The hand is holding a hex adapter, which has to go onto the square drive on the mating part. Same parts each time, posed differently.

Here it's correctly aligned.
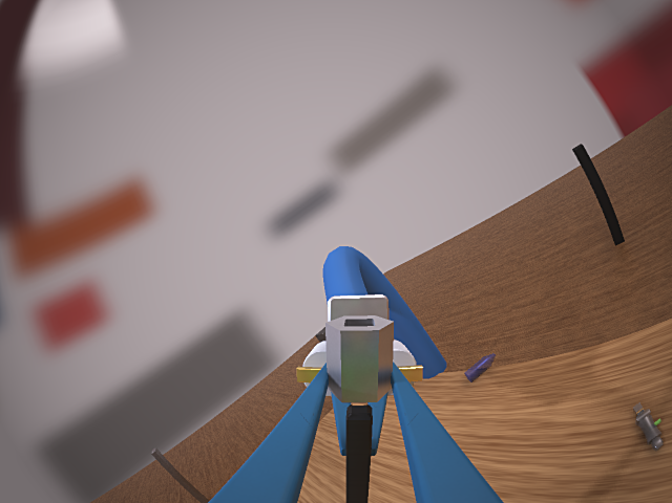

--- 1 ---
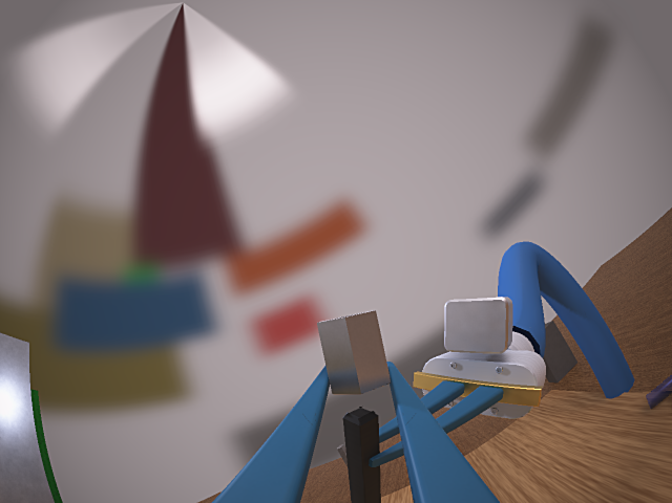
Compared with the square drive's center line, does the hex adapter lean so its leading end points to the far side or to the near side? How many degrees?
8° to the near side

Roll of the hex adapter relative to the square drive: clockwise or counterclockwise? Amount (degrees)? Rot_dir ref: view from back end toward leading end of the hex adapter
16° counterclockwise

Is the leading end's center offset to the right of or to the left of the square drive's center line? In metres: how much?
0.0012 m right
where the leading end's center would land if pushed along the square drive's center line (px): [363, 411]

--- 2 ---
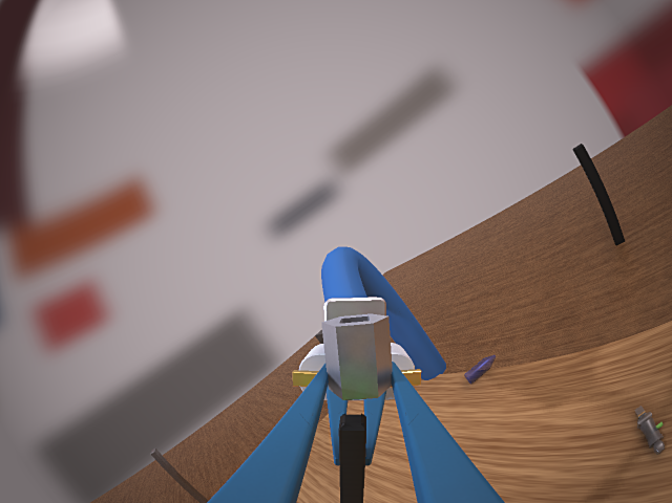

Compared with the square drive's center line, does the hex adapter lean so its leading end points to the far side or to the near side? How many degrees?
4° to the near side

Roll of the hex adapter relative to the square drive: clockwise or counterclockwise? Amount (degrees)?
0°

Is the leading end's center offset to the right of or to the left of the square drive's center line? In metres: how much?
0.0026 m right
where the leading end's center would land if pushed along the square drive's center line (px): [360, 411]

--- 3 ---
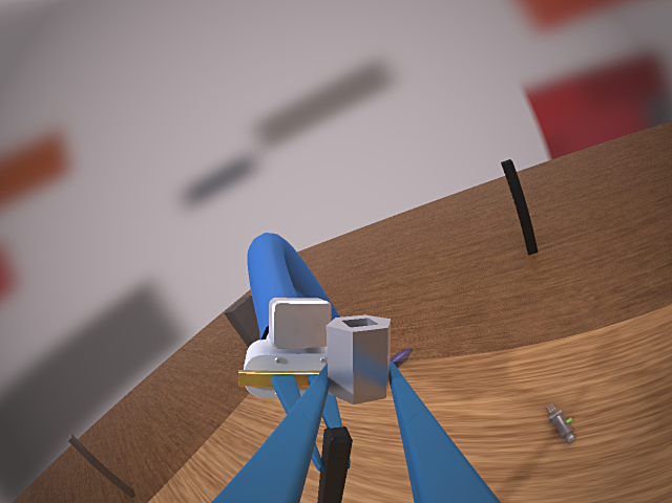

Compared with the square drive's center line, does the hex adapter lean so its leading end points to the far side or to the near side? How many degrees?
3° to the near side

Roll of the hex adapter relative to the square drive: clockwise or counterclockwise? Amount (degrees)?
0°

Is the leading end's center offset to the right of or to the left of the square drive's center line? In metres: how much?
0.0058 m right
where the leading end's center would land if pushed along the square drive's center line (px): [353, 433]

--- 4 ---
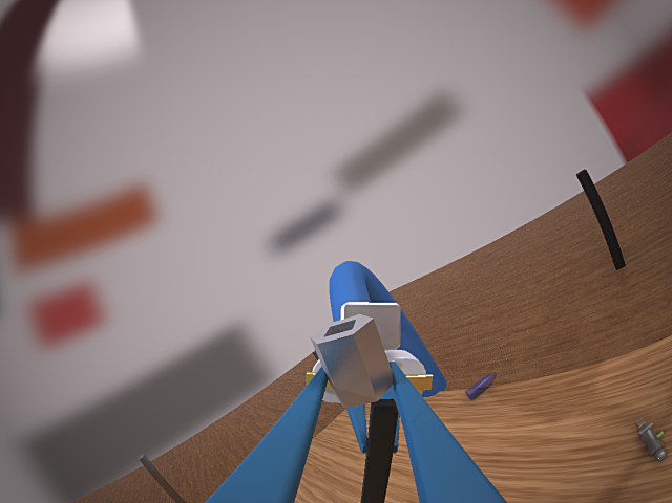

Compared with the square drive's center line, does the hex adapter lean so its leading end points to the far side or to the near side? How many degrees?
9° to the far side

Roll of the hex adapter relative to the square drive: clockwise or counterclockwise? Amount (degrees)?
8° clockwise

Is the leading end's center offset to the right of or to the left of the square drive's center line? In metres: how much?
0.0075 m left
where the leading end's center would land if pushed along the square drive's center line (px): [363, 402]
